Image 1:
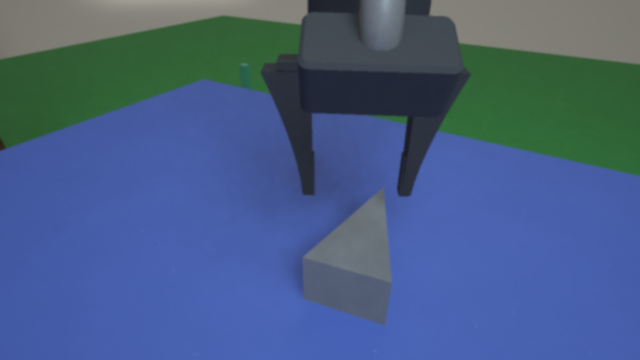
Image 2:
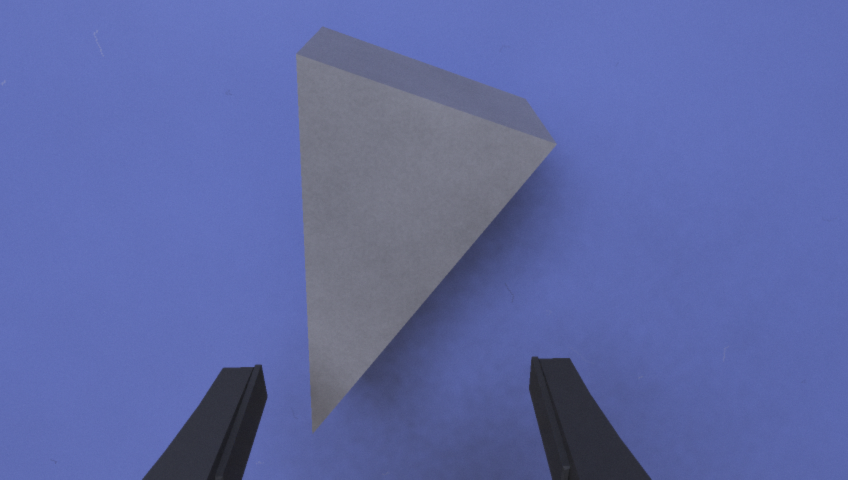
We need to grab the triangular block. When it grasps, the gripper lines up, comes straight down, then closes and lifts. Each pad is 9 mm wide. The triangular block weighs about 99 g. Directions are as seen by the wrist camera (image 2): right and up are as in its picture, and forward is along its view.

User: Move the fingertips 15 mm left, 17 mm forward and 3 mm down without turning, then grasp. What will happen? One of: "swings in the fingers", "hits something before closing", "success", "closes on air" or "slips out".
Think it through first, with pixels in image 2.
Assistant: Open fingertips: (223, 376) and (457, 370)
Their height above the table: 43 mm
Way in: clear.
Between the pads: nothing. They close 4 mm short of it.
Answer: closes on air
